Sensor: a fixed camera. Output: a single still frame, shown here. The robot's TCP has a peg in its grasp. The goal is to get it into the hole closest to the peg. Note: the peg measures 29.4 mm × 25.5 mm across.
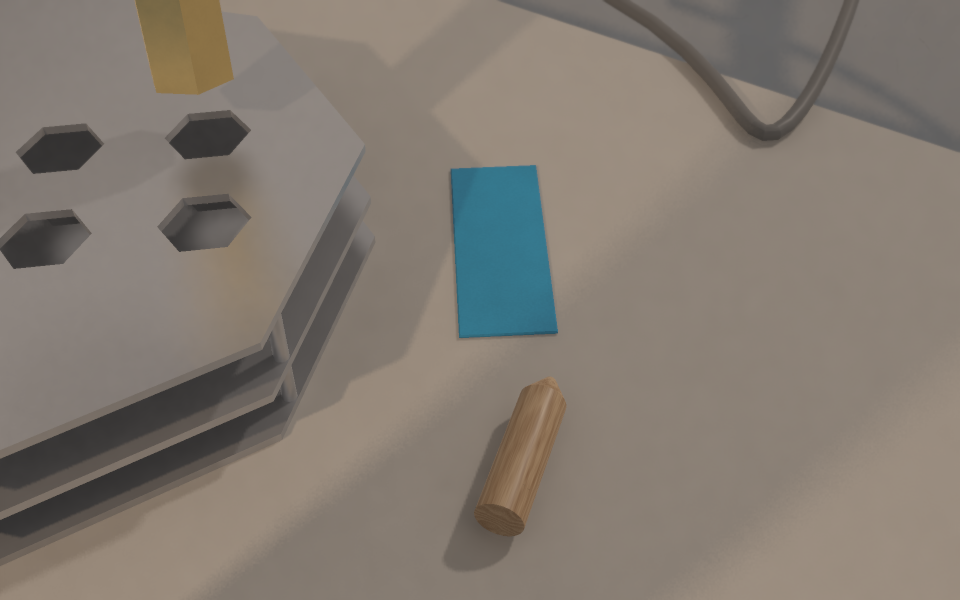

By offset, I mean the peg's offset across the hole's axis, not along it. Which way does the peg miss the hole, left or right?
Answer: left

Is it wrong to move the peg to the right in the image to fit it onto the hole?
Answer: No

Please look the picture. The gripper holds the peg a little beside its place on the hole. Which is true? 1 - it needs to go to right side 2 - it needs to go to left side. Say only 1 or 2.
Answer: 1

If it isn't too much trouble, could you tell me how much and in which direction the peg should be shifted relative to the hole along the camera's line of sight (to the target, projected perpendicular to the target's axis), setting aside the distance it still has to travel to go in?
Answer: 2.8 mm toward the camera

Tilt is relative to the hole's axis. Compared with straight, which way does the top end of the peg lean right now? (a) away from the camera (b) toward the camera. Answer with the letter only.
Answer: a

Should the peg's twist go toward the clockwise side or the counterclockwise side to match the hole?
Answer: counterclockwise

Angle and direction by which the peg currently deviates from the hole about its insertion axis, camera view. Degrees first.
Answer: 19° clockwise
